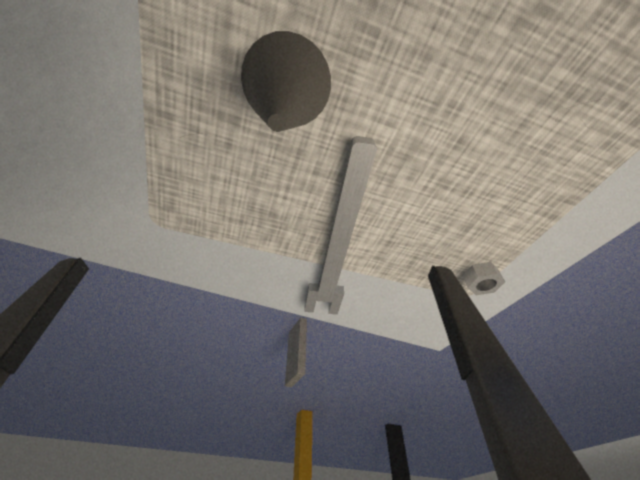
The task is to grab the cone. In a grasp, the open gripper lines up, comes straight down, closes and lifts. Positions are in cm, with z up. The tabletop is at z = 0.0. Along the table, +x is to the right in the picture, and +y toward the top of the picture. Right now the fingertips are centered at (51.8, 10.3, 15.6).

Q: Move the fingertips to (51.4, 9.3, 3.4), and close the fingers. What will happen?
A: It slips out as the fingers close.
